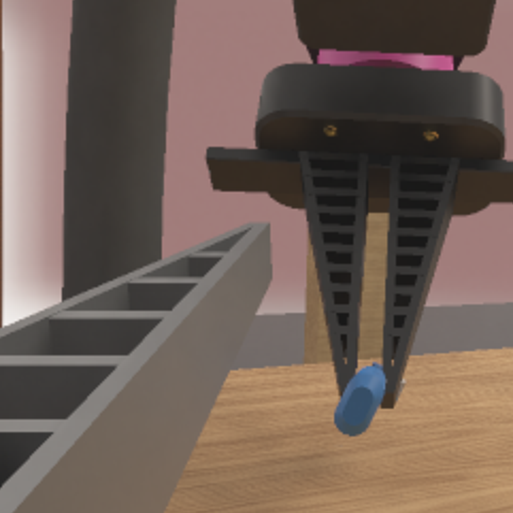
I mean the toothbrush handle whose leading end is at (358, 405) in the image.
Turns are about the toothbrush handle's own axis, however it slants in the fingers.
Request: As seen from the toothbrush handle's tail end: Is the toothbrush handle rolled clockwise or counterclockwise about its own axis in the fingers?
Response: Counterclockwise
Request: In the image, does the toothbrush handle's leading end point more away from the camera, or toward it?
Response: Toward
